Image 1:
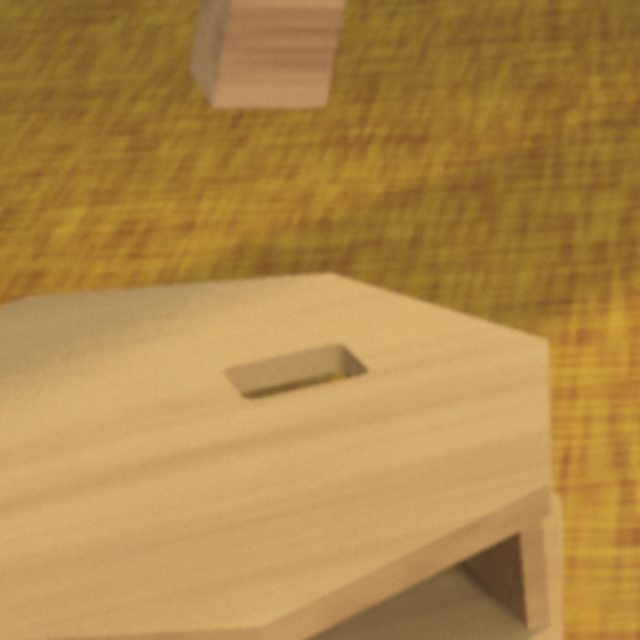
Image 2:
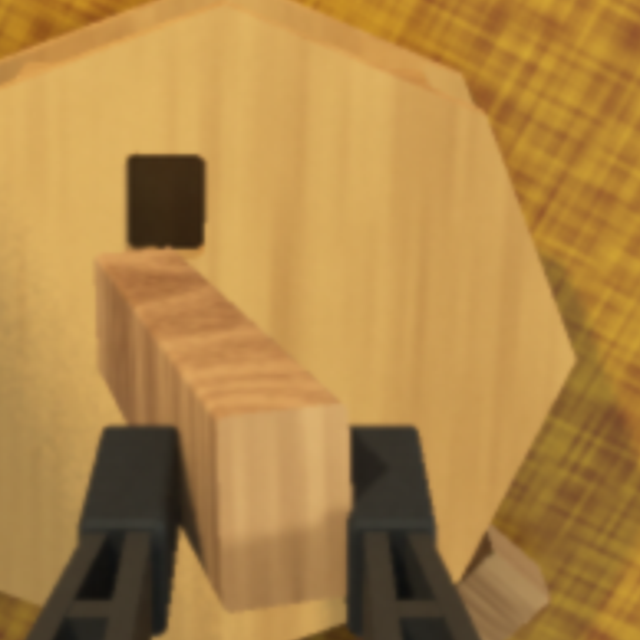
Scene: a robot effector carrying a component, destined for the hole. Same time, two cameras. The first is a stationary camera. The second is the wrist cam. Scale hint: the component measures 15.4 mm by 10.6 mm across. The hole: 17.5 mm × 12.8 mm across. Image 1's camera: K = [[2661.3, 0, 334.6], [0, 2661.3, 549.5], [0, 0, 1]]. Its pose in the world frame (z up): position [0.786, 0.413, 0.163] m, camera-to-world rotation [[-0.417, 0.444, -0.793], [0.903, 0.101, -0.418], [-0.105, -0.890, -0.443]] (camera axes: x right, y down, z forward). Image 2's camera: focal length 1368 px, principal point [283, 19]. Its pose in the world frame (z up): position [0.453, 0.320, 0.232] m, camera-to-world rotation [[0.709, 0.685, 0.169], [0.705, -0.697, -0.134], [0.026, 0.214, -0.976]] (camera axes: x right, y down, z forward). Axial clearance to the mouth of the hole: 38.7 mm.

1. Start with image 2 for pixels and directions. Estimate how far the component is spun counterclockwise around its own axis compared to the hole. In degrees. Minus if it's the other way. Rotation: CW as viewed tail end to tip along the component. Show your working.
Across its tip, its midline runs from [95, 313] to [176, 305]
Matched to the hole, that would run from [95, 312] to [176, 307]
So it's rolled about 1° counterclockwise
Final answer: 1
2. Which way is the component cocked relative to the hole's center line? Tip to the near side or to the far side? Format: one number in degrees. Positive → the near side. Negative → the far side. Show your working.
Tip at [136, 309]
50 mm back along its center line: [220, 420]
If it were straight, that would be at [94, 532]
The difference has a component of 115.5 px to the near side
At about 9.55 px/mm, that's 115.5 / 9.55 = 12.1 mm
Its tail end leans asin(12.1 / 50) = 14° that way, so its tip points to the far side
Final answer: -14
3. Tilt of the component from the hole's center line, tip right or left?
Left
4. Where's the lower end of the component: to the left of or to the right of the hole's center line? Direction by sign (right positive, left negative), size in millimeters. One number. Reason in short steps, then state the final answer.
Tip at [136, 309], hole at [165, 206]
Gap along the axis ≈ 38.7 mm
Pushed straight in, it lands at [155, 206]
Its miss has a component of 9.0 px left
Scale that way ≈ 6.35 px/mm
Offset = 9.0 / 6.35 = 1.4 mm
Final answer: -1.4
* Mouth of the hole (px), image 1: [295, 371]
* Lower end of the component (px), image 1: [257, 87]
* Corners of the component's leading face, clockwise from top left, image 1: [188, 68], [300, 68], [327, 107], [213, 107]
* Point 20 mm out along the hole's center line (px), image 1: [277, 229]
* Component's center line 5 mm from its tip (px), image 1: [263, 52]
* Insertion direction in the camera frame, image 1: [0.11, 0.89, 0.44]
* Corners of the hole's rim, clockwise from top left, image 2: [124, 153], [206, 154], [204, 259], [124, 257]
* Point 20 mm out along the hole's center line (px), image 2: [156, 254]
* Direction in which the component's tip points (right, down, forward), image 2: [-0.26, 0.00, 0.97]
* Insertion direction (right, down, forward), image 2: [-0.03, -0.21, 0.98]
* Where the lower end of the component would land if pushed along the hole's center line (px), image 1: [292, 367]
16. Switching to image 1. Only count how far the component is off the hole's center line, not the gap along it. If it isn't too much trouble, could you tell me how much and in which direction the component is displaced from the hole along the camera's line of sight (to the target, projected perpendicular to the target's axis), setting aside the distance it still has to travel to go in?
1.4 mm away from the camera
